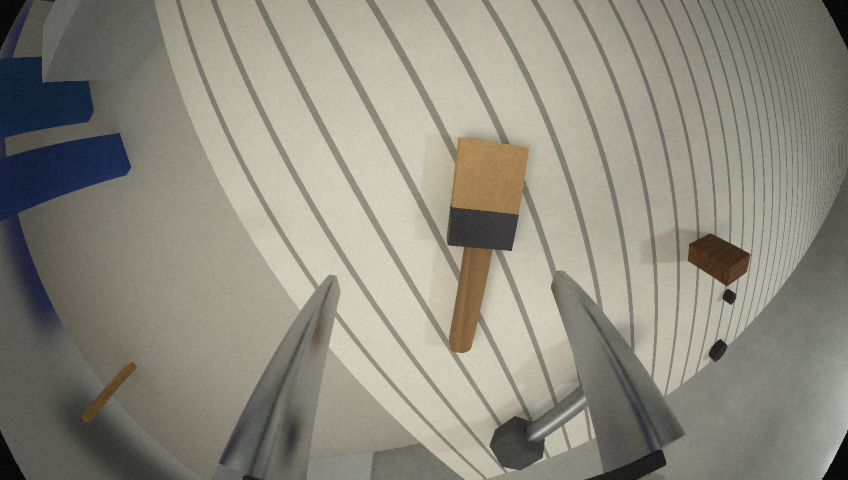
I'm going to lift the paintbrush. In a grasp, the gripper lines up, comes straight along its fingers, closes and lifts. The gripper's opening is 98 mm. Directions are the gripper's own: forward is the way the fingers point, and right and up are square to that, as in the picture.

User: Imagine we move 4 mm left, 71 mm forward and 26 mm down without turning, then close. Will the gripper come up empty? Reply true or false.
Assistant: true

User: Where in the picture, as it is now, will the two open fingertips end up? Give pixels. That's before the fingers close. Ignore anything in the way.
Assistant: [362, 239] and [503, 237]
